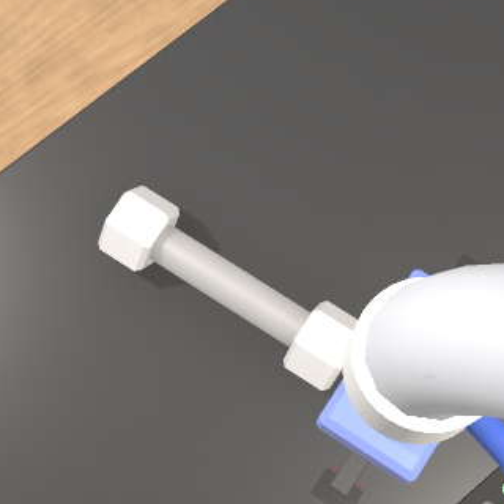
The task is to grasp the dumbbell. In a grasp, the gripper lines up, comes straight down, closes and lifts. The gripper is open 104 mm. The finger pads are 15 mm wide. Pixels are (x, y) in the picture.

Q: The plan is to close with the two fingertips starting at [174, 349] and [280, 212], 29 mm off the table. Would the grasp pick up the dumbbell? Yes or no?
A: No
